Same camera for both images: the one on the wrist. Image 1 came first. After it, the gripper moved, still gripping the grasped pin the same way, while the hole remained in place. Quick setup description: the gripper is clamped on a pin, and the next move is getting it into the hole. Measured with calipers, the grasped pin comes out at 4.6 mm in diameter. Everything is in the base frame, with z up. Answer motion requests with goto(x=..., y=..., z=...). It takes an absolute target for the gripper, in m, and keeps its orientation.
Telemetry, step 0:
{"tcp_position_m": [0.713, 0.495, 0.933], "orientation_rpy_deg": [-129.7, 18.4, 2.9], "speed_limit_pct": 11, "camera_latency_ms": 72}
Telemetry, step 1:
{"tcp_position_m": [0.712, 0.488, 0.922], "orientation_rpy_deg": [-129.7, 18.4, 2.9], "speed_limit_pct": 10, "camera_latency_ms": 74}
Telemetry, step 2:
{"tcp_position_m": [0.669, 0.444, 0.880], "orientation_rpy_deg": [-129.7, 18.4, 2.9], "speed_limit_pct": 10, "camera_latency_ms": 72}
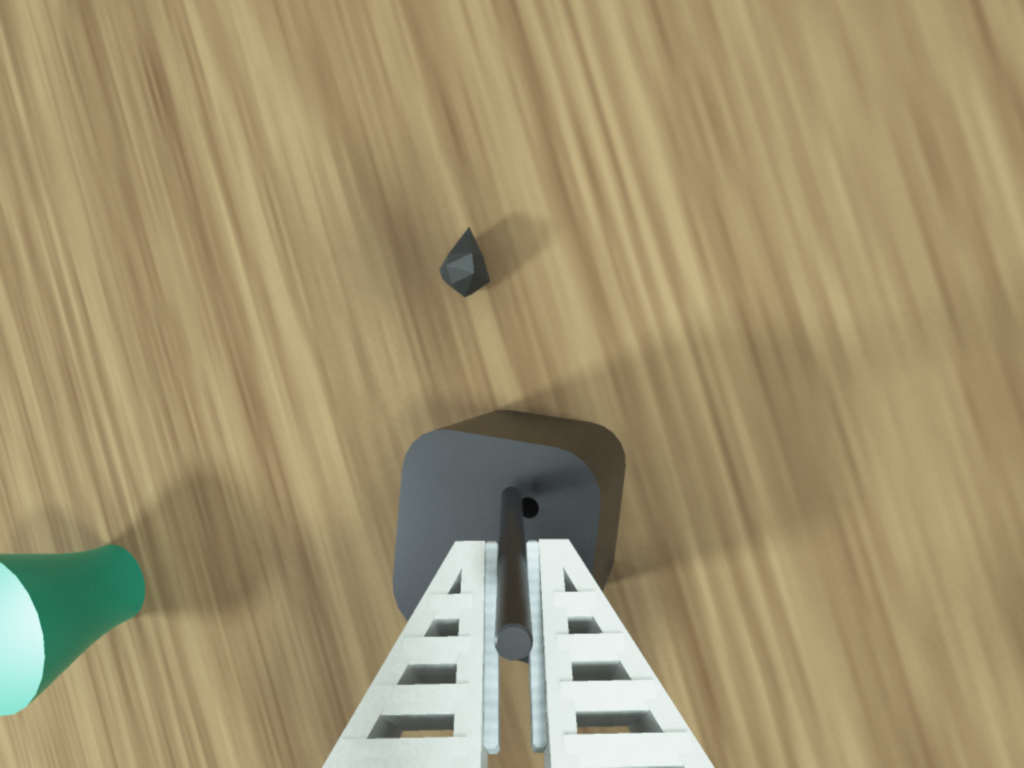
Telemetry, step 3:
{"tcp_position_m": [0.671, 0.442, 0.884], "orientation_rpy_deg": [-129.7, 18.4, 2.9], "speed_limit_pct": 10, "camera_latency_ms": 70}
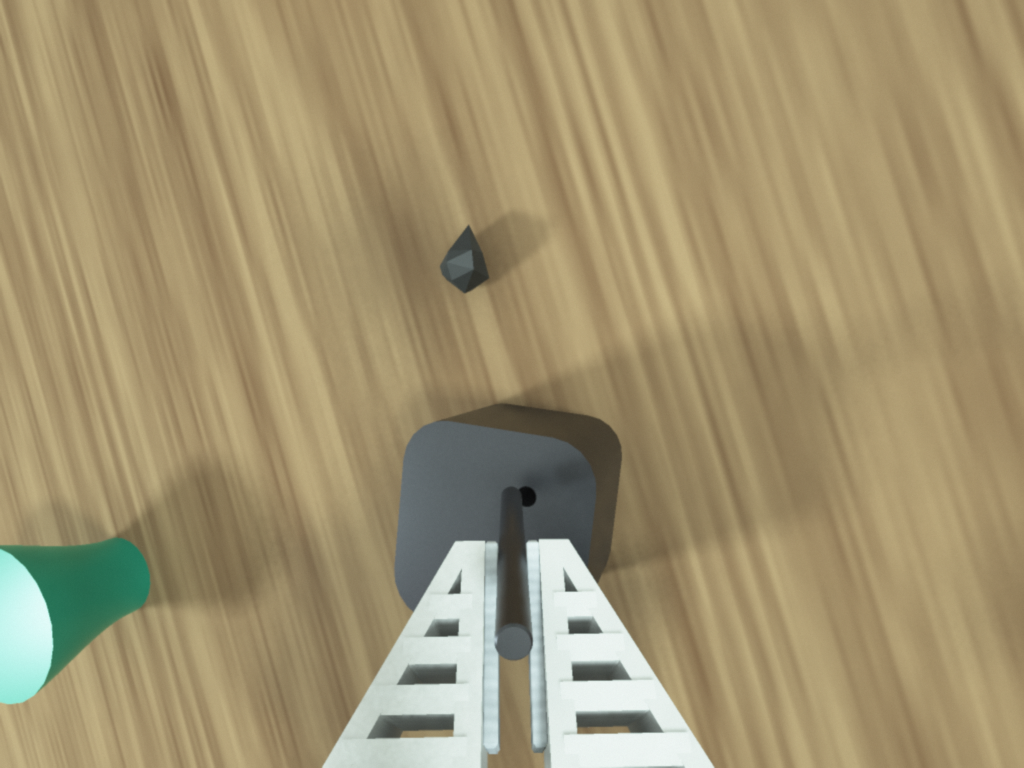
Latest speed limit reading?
10%

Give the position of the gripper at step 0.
[0.713, 0.495, 0.933]
